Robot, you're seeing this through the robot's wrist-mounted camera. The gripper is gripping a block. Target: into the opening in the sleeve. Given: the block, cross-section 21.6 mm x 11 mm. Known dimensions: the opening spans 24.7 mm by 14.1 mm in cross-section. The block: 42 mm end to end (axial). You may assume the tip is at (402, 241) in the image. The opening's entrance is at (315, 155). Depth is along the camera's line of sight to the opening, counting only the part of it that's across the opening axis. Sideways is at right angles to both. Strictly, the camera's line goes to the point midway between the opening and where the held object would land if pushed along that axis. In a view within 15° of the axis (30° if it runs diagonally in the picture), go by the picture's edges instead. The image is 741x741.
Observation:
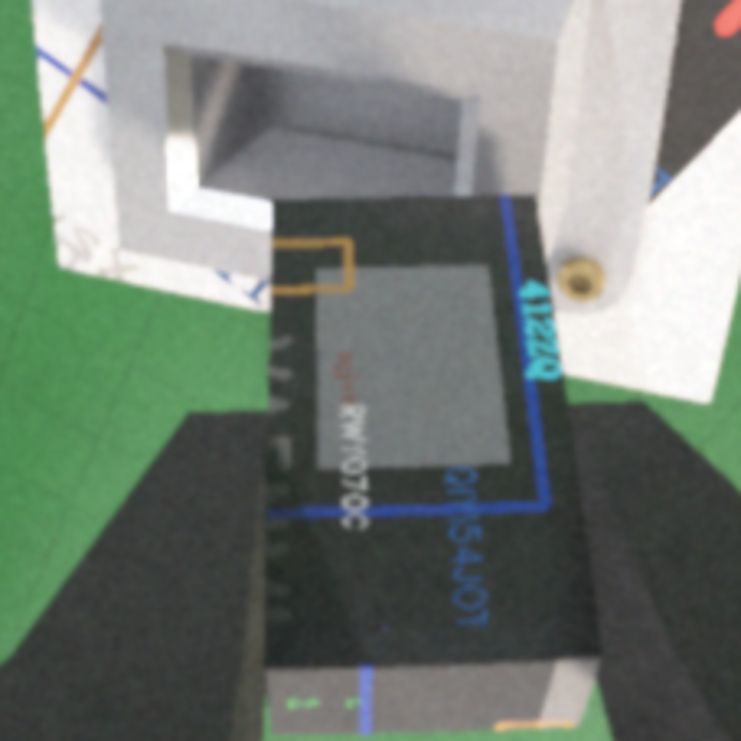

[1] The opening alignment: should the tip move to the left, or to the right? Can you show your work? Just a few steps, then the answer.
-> Tip at (402, 241), opening at (315, 155)
Gap along the axis ≈ 5.5 mm
Pushed straight in, it lands at (419, 207)
Its miss has a component of 116.2 px to the right
Scale that way ≈ 11.43 px/mm
Offset = 116.2 / 11.43 = 10.2 mm
Final answer: left

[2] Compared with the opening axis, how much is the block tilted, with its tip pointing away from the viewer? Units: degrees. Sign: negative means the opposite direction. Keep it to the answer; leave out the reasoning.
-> -5

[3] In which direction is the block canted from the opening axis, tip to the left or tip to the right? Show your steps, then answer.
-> Tip at (402, 241)
30 mm back along its center line: (422, 551)
If it were straight, that would be at (285, 478)
The difference has a component of 160.0 px to the right
At about 14.31 px/mm, that's 160.0 / 14.31 = 11.2 mm
Its tail end leans asin(11.2 / 30) = 22° that way, so its tip points to the left
Final answer: left

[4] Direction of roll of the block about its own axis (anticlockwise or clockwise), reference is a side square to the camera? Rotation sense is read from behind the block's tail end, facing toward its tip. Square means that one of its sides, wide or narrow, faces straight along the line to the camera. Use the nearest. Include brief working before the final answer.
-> Across its tip, its midline runs from (274, 243) to (530, 238)
Square to the camera, that would run from (275, 249) to (530, 232)
So it's rolled about 4° clockwise
Final answer: clockwise

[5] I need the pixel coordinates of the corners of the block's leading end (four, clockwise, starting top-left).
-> (271, 197), (536, 192), (524, 281), (277, 286)

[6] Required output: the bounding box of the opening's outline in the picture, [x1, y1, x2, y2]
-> [182, 63, 457, 247]

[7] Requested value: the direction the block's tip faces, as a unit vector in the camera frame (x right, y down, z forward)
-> [-0.01, -0.74, 0.67]

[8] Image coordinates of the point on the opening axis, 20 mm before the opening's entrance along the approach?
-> (233, 283)
